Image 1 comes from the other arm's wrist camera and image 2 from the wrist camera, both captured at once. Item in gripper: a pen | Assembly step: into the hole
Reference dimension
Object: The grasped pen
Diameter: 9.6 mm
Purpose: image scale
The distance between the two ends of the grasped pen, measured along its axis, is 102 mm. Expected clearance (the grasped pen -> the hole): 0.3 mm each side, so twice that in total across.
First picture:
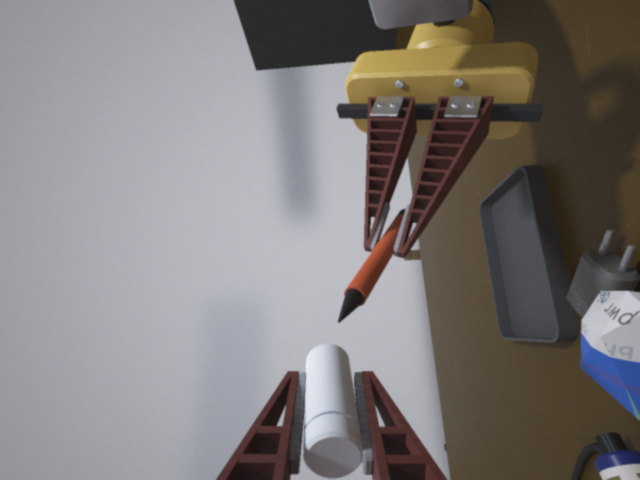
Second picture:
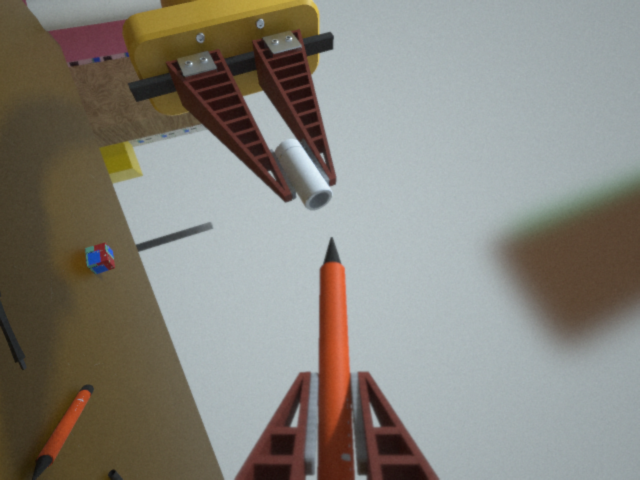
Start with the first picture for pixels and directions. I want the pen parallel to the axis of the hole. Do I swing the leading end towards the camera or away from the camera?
towards

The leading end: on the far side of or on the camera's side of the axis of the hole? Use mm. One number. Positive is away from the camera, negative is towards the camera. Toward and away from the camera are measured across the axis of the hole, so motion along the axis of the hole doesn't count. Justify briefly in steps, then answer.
The first picture: leading end at [338, 321], hole at [327, 361]
The second picture: leading end at [331, 237], hole at [319, 200]
Let g be the gap along the axis, d the offset away from the first picture's camera, and s the offset to the right in the first picture
s ≈ 5.1 mm
In the first picture it looks 13.9 mm out along the axis: 0.6 g - 0.8 d + 0.03 s = 13.9
In the second picture it looks 15.4 mm out along the axis: 0.85 g + 0.49 d - 0.22 s = 15.4
Solving: g = 20.5 mm, d = -1.8 mm
Answer: -1.8

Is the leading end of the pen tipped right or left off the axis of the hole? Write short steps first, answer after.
Leading end at [338, 321]
50 mm back along its center line: [379, 257]
If it were straight, that would be at [332, 271]
The difference has a component of 47.3 px right
At about 2.0 px/mm, that's 47.3 / 2.0 = 23.6 mm
Its rear end leans asin(23.6 / 50) = 28° that way, so its leading end points left
Answer: left
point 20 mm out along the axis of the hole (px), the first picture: [325, 328]
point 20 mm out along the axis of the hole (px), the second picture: [341, 234]
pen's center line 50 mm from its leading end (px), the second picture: [333, 356]
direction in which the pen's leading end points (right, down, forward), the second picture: [0.01, -0.75, 0.66]
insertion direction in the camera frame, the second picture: [-0.46, -0.77, 0.45]
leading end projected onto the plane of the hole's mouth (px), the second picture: [309, 201]
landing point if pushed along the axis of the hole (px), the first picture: [343, 355]

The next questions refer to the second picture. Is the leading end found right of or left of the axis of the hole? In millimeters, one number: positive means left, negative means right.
4.0

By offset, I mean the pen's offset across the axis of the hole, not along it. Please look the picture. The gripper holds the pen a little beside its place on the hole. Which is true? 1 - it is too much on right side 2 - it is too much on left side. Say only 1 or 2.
2

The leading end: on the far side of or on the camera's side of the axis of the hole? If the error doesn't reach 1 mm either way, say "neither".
camera's side

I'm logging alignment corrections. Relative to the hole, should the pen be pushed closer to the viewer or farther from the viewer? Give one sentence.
It should be pushed farther from the viewer.
